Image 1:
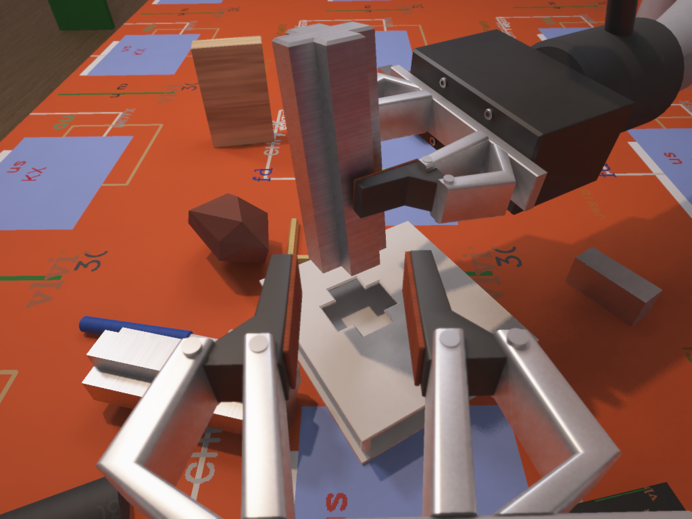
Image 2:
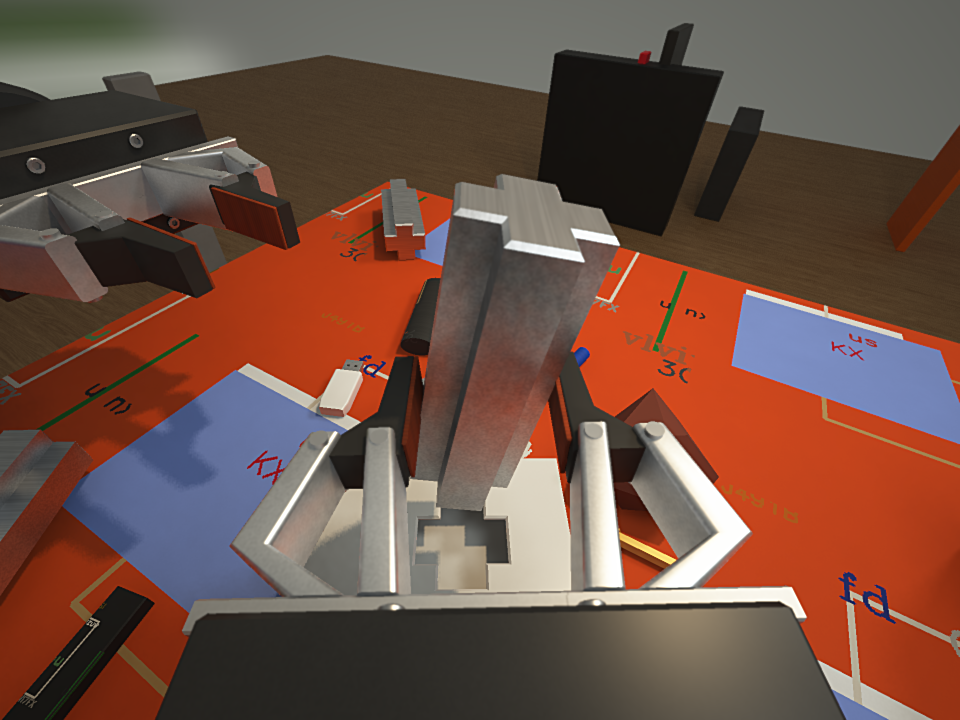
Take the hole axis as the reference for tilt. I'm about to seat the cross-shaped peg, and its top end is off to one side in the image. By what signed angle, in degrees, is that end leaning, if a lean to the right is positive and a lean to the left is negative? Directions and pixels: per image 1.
-4°

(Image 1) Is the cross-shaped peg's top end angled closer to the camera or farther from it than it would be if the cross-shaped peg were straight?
It's angled farther from the camera.

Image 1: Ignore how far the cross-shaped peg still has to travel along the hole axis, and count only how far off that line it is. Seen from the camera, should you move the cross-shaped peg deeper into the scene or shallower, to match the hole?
Deeper

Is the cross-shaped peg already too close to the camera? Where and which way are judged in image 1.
Yes

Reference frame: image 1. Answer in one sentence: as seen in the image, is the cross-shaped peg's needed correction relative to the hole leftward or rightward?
Its needed correction is rightward.

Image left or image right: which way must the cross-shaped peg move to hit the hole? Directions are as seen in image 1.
Image right

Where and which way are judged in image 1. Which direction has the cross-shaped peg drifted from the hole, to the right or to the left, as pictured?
It has drifted to the left.
